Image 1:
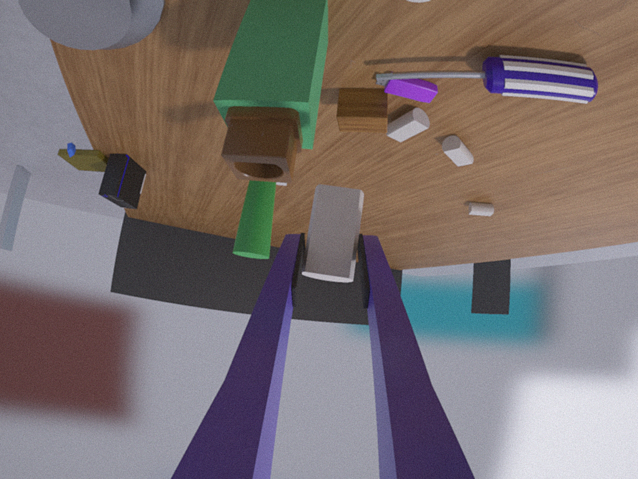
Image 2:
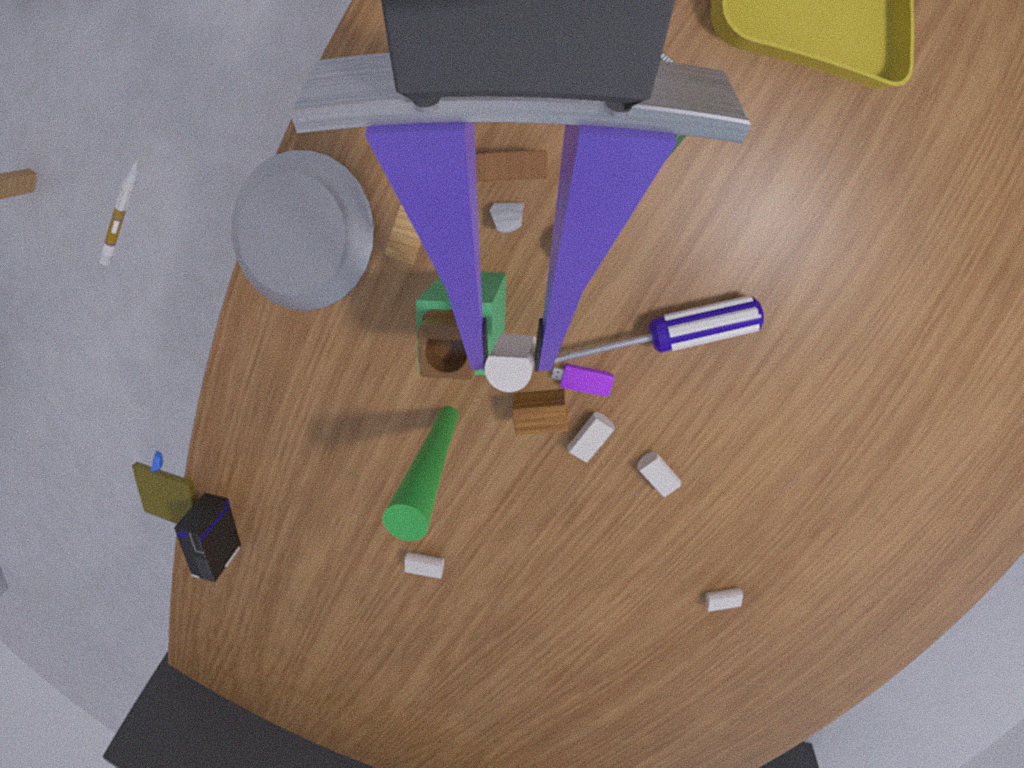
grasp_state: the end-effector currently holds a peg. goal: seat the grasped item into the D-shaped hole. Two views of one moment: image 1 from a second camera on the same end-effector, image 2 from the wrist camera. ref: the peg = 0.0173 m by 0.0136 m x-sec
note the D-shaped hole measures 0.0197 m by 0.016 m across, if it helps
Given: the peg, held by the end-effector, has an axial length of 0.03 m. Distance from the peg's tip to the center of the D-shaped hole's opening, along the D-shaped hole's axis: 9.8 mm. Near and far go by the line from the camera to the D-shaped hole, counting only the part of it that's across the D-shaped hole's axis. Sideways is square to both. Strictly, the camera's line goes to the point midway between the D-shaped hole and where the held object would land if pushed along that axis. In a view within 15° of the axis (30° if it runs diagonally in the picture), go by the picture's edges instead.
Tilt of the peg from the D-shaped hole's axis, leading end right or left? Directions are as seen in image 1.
Right
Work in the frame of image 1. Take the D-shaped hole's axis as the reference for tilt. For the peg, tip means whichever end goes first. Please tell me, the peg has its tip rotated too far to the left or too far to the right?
Too far to the right.
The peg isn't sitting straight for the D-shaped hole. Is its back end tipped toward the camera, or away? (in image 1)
Toward
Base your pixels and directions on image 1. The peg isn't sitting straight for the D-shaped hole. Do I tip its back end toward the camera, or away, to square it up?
Away
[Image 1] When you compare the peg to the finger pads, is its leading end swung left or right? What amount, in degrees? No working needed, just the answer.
7.3 deg right
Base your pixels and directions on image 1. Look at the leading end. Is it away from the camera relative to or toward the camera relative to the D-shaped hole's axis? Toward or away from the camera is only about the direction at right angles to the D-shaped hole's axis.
Toward
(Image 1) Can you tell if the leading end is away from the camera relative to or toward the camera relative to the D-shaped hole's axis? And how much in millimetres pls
13.5 mm toward
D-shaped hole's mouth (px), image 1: [258, 169]
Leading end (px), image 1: [339, 192]
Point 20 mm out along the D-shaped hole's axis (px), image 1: [249, 217]
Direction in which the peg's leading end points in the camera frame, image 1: [0.15, -0.96, 0.24]
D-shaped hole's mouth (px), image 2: [445, 353]
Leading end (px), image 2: [517, 345]
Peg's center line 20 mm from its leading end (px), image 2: [511, 361]
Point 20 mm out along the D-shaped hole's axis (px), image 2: [436, 369]
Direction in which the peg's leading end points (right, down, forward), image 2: [0.12, -0.36, 0.92]
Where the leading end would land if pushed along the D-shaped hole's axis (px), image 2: [518, 338]
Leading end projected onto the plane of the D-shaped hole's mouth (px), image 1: [342, 167]
